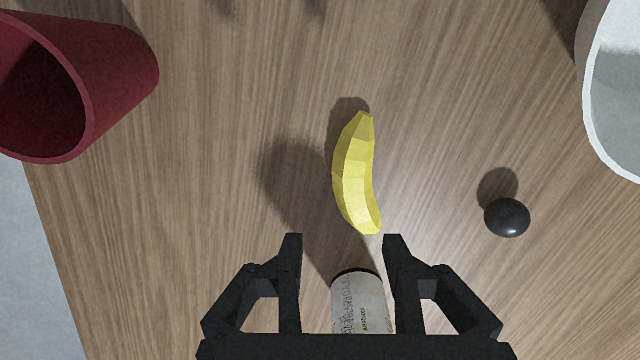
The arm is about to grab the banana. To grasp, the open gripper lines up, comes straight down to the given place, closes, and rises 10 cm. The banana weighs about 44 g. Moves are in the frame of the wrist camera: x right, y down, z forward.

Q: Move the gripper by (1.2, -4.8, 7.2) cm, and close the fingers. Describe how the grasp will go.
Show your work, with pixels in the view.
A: Open fingertips: (323, 157) and (377, 157)
Their height above the table: 0.6 cm
Way in: clear.
The fingers overlap it by 2.0 cm from their tips.
Width at the pads: 2.8 cm
Once gripped, the pads press on it head-on.
Weight: about 44 g
Center of mass: (356, 184), 2.1 cm horizontally from the middle of where it's gripped
The pads can hold that.
Answer: It's held firmly, and lifts cleanly.

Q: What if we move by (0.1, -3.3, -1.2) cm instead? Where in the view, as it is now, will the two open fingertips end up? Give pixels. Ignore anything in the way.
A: (304, 175) and (390, 175)

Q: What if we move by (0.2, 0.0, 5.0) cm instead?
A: (310, 226) and (370, 226)

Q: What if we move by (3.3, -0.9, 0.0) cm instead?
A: (367, 224) and (447, 225)

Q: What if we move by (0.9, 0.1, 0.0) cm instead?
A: (321, 244) and (401, 244)
